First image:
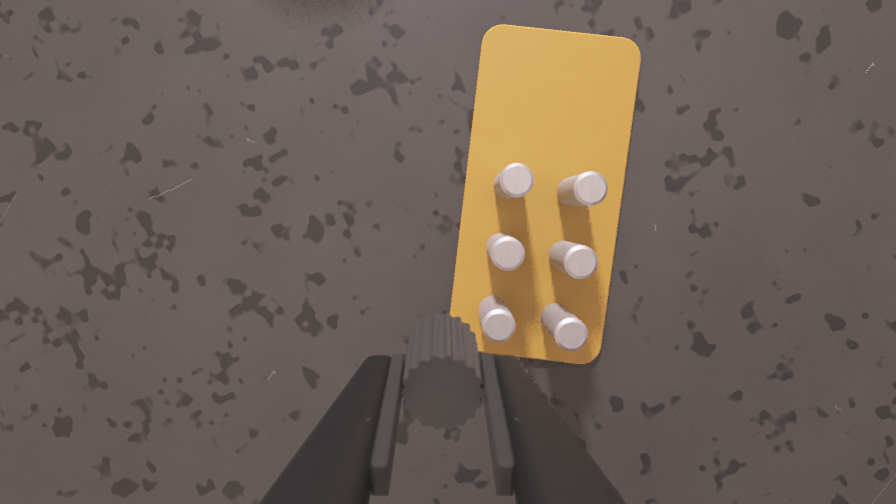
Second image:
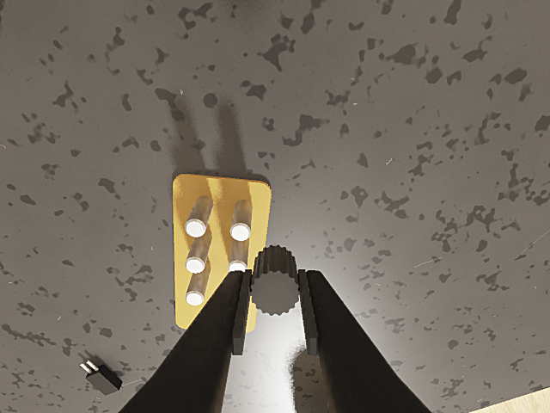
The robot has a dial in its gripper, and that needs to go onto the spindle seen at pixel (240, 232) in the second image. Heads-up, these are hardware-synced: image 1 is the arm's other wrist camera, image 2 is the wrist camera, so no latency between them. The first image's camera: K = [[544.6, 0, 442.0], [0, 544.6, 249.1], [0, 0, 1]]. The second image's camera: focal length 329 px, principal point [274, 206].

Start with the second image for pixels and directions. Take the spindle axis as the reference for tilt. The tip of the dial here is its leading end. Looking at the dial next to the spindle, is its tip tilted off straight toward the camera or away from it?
Its tip is tilted off away from the camera.

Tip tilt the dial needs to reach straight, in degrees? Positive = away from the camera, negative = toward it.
-11.0°

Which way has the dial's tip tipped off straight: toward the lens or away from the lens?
Away from the lens, by 11.0°.

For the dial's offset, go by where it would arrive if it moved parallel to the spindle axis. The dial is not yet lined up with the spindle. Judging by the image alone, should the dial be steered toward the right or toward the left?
Toward the left

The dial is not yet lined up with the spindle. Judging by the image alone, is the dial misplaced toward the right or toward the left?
Toward the right

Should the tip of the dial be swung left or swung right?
It should be swung left.

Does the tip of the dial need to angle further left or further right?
Further left

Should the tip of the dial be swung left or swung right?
It should be swung left.
